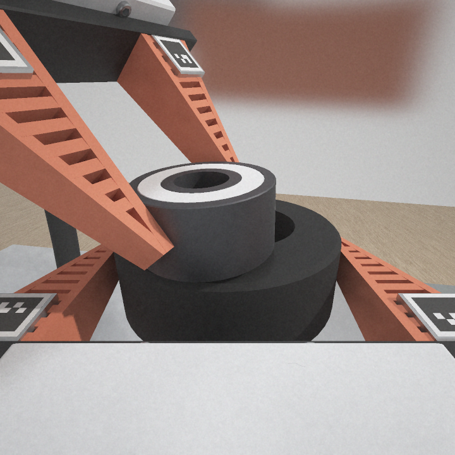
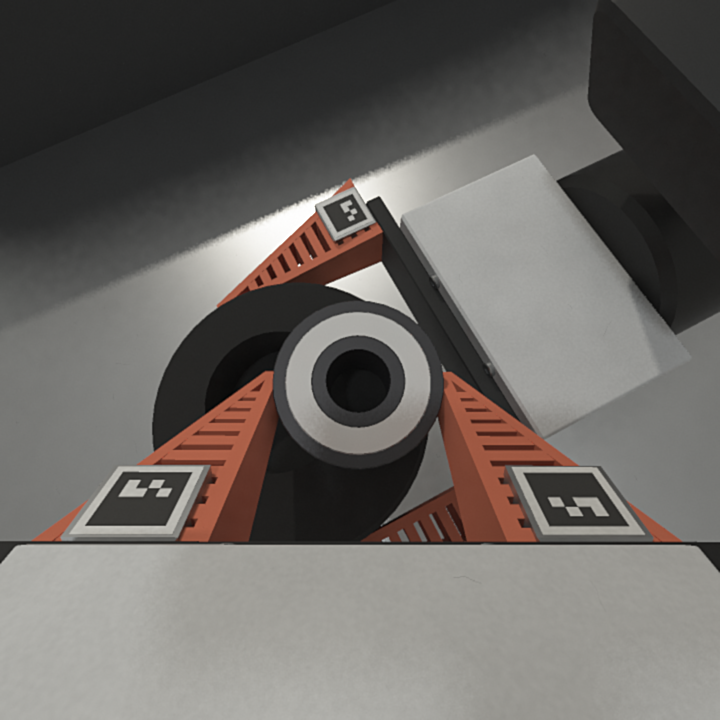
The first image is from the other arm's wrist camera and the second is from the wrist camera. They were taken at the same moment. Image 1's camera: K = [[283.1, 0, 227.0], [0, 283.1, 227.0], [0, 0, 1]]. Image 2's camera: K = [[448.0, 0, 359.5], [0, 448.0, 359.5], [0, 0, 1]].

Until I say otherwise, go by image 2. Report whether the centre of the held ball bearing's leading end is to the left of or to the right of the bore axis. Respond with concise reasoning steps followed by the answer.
Leading end at [358, 395], bore at [274, 399]
Gap along the axis ≈ 3.1 mm
Pushed straight in, it lands at [359, 396]
Its miss has a component of 84.3 px to the right
Scale that way ≈ 3.22 px/mm
Offset = 84.3 / 3.22 = 26.2 mm
Final answer: Right
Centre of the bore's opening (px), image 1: [239, 222]
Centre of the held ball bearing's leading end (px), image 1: [207, 241]
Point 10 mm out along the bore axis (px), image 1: [239, 199]
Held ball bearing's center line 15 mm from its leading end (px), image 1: [203, 198]
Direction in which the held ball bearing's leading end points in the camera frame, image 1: [0.05, 0.89, 0.45]
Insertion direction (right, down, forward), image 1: [0.02, 0.92, 0.38]
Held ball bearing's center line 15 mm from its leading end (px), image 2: [358, 384]
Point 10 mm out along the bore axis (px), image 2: [265, 393]
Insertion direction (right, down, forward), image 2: [0.08, 0.25, 0.96]
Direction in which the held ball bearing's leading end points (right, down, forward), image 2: [0.00, 0.25, 0.97]
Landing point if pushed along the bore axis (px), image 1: [207, 249]
